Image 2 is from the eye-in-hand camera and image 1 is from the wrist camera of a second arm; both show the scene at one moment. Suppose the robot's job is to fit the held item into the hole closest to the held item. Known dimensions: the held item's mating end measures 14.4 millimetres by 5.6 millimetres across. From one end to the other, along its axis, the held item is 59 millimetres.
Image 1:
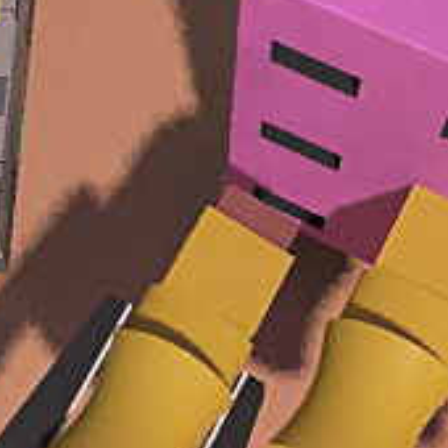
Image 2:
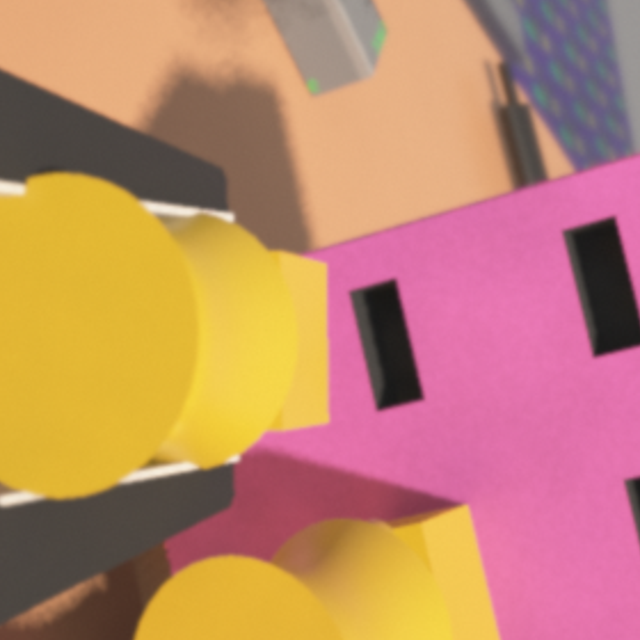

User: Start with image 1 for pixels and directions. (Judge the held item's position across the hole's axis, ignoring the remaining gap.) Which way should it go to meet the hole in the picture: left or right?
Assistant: Right

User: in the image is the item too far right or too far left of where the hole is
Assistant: too far left

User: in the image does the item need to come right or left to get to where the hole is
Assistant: right

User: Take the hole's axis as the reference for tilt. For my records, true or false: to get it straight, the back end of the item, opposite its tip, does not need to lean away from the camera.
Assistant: False

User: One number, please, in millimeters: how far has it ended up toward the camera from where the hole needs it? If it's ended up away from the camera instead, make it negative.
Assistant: -5.9 mm

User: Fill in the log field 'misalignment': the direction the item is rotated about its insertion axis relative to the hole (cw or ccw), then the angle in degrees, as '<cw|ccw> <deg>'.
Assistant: cw 13

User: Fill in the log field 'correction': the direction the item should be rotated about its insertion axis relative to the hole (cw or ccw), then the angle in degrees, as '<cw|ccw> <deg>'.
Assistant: ccw 13

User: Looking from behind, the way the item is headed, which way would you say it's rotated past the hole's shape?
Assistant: Clockwise.
